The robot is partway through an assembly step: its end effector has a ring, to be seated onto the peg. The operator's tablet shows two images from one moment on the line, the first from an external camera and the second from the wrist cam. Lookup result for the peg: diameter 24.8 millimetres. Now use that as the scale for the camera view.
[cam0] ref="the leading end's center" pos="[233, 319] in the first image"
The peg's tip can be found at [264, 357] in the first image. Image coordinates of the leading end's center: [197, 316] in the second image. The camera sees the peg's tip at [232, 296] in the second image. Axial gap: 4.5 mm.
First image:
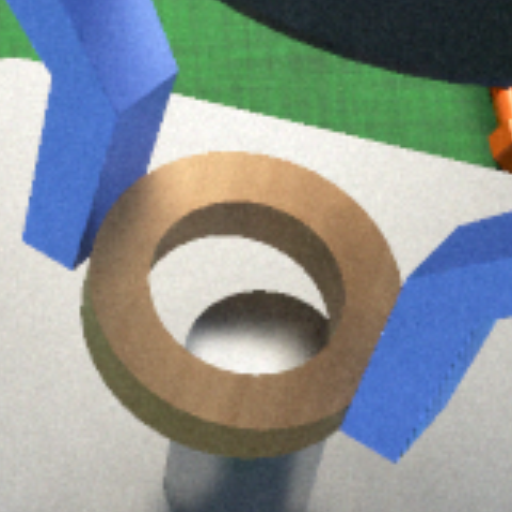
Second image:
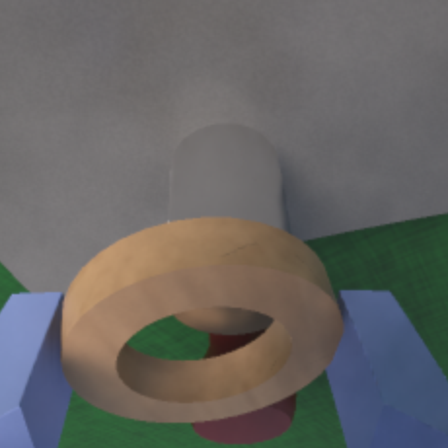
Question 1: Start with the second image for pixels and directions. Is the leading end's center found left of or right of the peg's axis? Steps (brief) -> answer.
Leading end at [197, 316], peg at [232, 296]
Gap along the axis ≈ 4.5 mm
Pushed straight on, it lands at [197, 295]
Its miss has a component of 34.9 px left
Scale that way ≈ 5.55 px/mm
Offset = 34.9 / 5.55 = 6.3 mm
Final answer: left
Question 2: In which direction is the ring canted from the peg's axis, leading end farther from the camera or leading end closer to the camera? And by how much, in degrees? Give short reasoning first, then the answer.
If it were straight, the ring would be seen about 54° from end-on
It's seen about 54° from end-on
Its rear end leans 54 - 54 = 0°
Final answer: 0°
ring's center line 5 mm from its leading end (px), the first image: [241, 301]
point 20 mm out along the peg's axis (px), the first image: [281, 279]
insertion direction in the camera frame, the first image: [0.00, 0.43, 0.90]
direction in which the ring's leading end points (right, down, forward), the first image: [-0.10, 0.37, 0.93]
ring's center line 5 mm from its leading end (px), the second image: [201, 339]
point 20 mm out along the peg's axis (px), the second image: [237, 395]
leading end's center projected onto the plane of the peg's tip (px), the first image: [230, 336]
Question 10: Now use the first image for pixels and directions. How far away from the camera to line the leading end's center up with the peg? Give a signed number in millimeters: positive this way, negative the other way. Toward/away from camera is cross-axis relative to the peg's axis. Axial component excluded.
-2.7
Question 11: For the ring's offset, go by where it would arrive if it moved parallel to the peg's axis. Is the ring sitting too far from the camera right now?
Yes
